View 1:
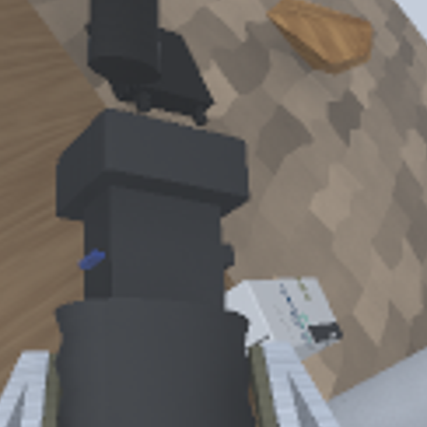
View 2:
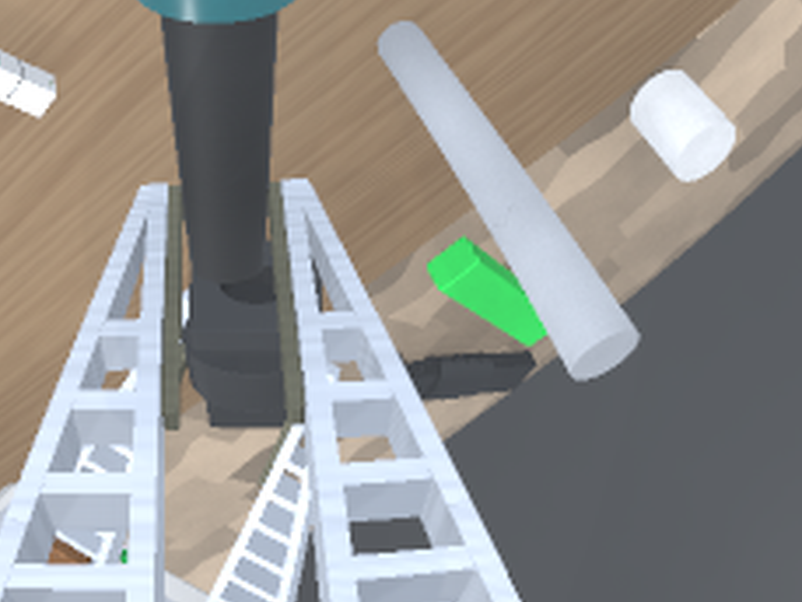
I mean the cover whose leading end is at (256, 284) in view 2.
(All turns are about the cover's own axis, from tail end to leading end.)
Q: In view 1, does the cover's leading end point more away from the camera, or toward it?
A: Away
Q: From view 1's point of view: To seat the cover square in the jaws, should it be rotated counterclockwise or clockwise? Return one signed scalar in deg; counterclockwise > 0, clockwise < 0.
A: 29
